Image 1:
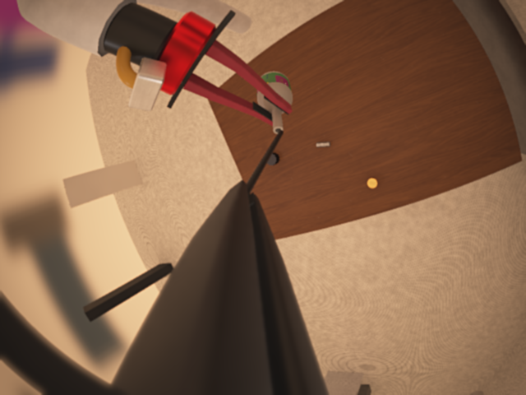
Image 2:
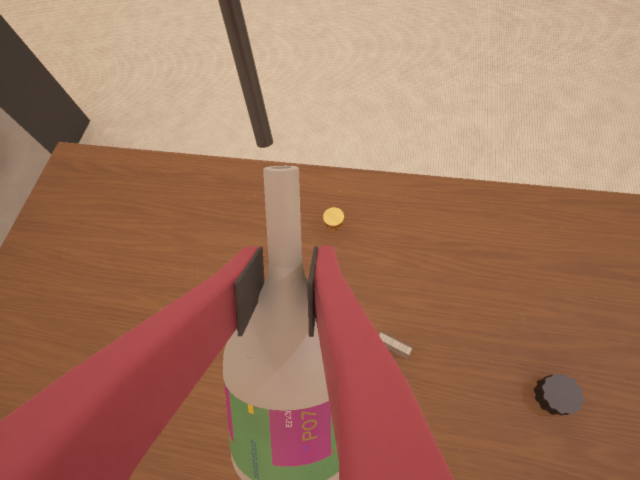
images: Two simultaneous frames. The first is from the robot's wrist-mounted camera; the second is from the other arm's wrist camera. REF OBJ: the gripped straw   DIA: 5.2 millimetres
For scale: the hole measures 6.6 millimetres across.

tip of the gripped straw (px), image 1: (281, 132)
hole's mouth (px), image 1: (278, 130)
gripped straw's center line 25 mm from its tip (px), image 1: (276, 140)
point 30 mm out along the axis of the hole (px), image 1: (280, 149)
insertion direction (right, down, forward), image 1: [-0.01, -0.83, 0.56]
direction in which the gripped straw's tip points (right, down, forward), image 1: [0.27, -0.55, 0.79]
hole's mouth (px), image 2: (281, 167)
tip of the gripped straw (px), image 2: (265, 143)
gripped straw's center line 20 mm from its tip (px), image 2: (248, 77)
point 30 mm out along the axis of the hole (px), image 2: (276, 62)
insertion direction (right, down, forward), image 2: [0.03, 0.96, 0.28]
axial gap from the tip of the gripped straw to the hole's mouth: 7.4 mm
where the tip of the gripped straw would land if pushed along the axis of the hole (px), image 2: (266, 168)
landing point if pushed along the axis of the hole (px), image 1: (280, 127)

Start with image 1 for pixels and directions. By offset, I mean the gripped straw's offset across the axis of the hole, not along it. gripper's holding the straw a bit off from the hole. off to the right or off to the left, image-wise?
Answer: to the right

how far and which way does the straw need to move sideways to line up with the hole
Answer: 2.9 mm left

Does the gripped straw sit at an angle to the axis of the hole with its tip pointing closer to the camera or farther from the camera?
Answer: farther

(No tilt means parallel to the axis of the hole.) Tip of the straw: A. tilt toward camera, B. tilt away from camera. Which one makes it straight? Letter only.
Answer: A

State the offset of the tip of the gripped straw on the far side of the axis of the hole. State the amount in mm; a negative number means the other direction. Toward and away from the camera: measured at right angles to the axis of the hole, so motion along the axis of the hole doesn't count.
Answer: -3.4

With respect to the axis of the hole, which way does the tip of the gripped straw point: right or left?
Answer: right
